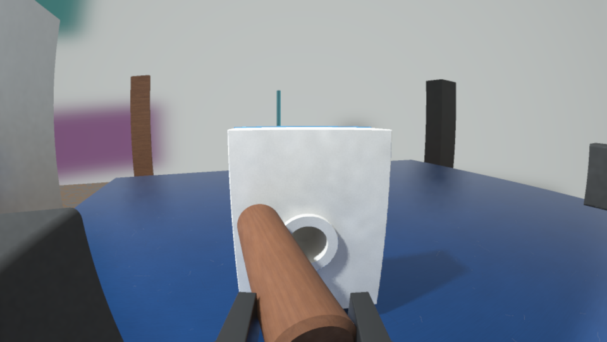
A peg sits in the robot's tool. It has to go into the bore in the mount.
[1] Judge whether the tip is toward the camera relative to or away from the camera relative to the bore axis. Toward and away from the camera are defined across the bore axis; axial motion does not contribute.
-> toward

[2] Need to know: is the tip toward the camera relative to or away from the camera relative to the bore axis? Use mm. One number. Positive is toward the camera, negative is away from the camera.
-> 19

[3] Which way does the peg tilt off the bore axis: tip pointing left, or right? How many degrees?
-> 9.5 degrees left

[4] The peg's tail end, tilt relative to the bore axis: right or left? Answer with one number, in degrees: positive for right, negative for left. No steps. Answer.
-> 9.5

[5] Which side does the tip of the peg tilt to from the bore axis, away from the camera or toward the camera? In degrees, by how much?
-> 1.9 degrees toward

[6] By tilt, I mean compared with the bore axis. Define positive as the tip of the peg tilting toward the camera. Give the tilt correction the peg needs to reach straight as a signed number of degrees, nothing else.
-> -1.9

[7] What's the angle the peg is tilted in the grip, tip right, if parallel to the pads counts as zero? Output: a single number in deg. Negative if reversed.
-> -17.1

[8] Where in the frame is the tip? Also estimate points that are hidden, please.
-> (258, 223)

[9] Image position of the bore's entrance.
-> (307, 245)

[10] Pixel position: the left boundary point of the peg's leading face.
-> (240, 227)

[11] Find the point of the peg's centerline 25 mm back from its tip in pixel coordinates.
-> (266, 243)

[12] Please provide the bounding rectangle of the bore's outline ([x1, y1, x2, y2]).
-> [286, 226, 327, 263]

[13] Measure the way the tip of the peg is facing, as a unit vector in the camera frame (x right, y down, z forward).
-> [-0.29, -0.18, 0.94]

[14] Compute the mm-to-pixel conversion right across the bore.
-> 1.8

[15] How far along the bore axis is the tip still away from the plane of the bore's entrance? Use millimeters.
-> 3 mm

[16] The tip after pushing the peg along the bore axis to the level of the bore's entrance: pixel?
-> (258, 221)
